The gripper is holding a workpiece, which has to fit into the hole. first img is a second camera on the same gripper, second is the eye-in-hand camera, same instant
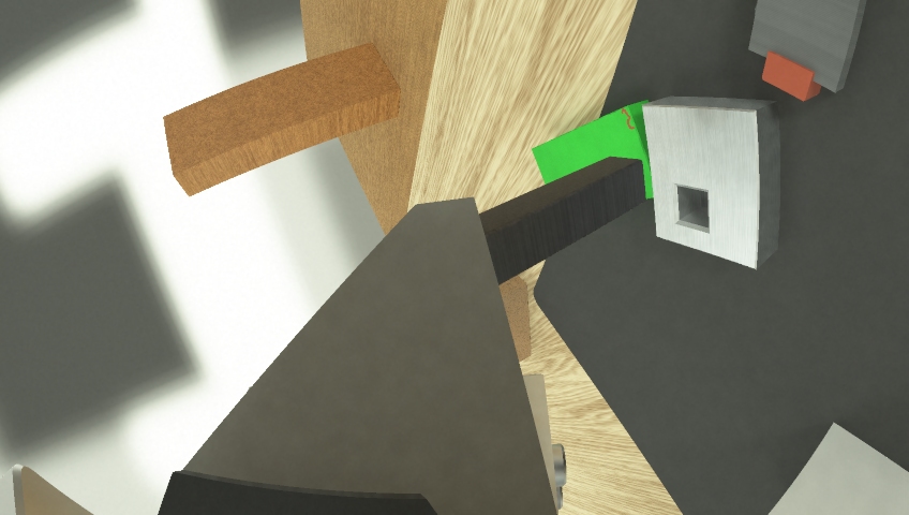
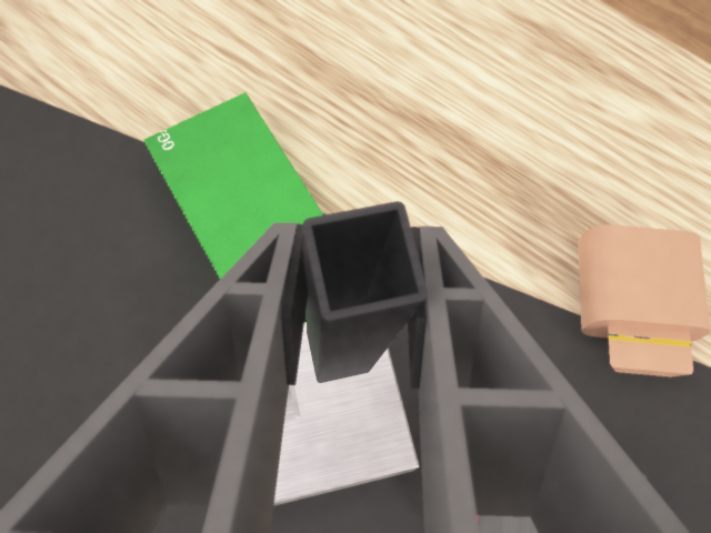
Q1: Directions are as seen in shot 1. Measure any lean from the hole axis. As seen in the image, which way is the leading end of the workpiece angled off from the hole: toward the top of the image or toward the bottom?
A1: top
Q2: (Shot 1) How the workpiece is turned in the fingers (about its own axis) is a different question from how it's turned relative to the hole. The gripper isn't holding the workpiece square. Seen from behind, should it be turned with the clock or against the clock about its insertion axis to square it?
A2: It should be turned with the clock.
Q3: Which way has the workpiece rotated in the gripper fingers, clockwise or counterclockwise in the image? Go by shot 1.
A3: Counterclockwise
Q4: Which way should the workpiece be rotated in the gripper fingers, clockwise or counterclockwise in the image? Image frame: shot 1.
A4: Clockwise
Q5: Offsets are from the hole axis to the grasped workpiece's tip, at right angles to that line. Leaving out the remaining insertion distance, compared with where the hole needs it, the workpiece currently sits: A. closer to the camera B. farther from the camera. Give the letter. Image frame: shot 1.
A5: A
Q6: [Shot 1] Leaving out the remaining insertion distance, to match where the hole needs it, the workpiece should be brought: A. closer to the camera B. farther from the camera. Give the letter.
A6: B
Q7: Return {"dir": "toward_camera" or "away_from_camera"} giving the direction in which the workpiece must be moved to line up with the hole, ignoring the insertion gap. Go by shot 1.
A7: {"dir": "away_from_camera"}
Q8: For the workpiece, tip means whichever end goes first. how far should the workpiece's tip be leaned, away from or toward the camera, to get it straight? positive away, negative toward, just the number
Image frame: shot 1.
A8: -6°
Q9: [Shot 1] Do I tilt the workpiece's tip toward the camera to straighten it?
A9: Yes.
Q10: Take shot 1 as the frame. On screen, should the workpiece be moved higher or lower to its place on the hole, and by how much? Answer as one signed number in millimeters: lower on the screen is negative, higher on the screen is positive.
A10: -20.9 mm
